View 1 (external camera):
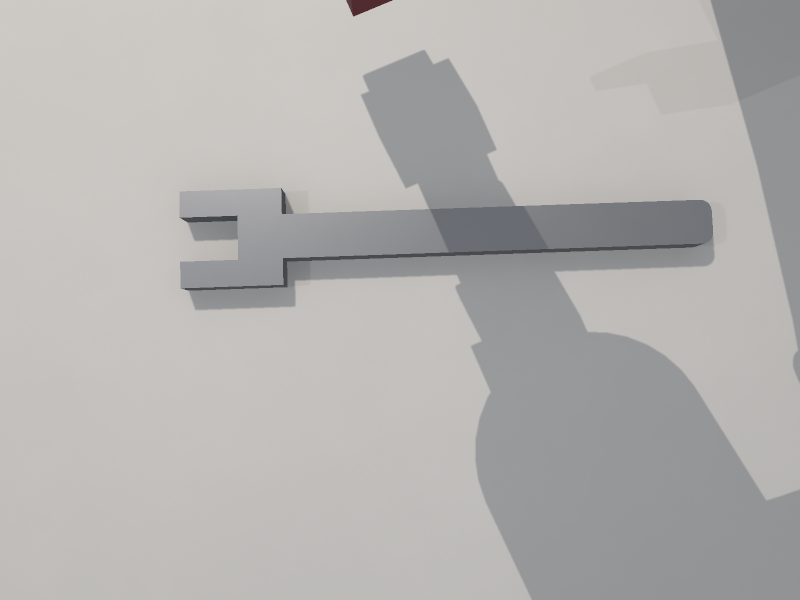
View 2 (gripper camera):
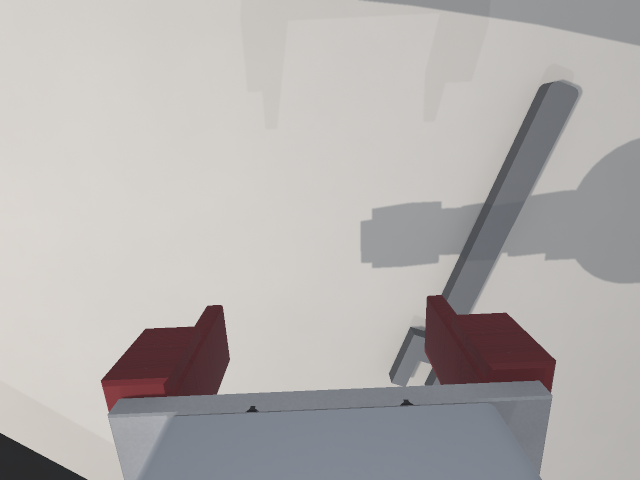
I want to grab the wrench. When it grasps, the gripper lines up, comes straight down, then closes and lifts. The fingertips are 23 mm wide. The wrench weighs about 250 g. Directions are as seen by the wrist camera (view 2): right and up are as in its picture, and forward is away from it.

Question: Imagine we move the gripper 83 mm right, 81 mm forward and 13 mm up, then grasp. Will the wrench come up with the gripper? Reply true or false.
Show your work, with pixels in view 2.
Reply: Open fingertips: (402, 276) and (526, 271)
Their height above the table: 5 mm
Way in: clear.
The fingers overlap it by 5 mm from their tips.
Width at the pads: 25 mm
Once gripped, the pads press on it head-on.
Weight: about 250 g
Center of mass: (472, 267), 4 mm horizontally from the middle of where it's gripped
The pads can hold that.
Answer: true
